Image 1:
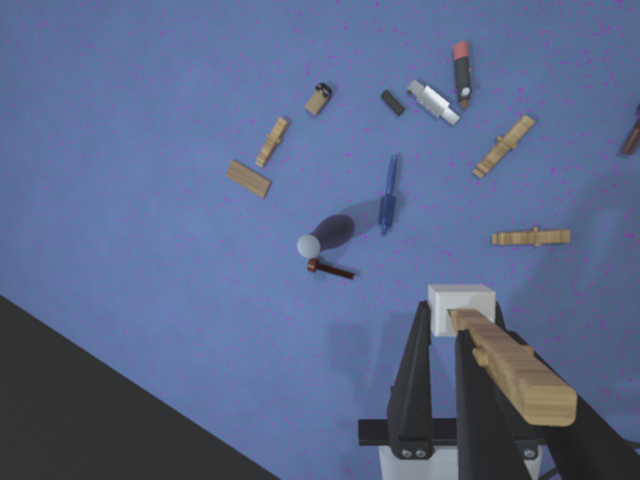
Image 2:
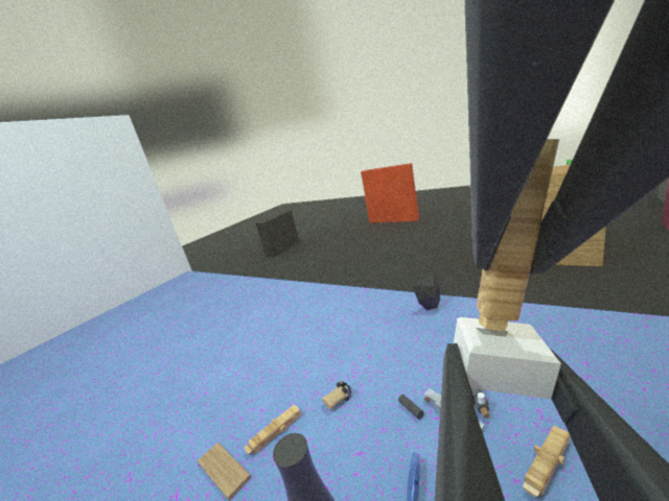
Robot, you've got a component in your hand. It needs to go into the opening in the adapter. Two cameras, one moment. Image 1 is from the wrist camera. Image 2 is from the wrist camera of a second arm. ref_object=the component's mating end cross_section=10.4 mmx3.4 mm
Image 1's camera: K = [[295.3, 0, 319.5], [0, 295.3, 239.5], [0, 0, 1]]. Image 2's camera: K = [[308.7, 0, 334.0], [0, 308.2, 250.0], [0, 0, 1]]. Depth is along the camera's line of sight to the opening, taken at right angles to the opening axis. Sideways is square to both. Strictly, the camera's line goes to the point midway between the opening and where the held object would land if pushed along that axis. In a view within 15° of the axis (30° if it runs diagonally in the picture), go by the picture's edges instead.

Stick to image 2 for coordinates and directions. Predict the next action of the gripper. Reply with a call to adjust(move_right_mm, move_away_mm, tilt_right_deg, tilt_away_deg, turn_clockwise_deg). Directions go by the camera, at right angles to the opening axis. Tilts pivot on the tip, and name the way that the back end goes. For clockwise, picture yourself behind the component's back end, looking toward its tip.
adjust(0.0, 0.0, 0, 0, 0)
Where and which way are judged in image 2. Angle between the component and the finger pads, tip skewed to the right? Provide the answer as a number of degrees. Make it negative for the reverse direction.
0
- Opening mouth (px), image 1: [458, 313]
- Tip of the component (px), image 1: [460, 314]
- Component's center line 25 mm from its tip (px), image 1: [482, 337]
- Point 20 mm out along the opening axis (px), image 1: [475, 330]
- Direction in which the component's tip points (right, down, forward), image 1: [0.11, -0.12, 0.99]
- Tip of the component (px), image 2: [493, 327]
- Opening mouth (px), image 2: [492, 332]
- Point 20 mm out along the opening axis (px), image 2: [502, 283]
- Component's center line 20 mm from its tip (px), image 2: [503, 277]
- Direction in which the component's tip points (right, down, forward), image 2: [-0.01, 0.95, 0.31]
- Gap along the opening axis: 2 mm
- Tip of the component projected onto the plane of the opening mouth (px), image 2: [492, 332]
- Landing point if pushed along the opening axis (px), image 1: [458, 313]
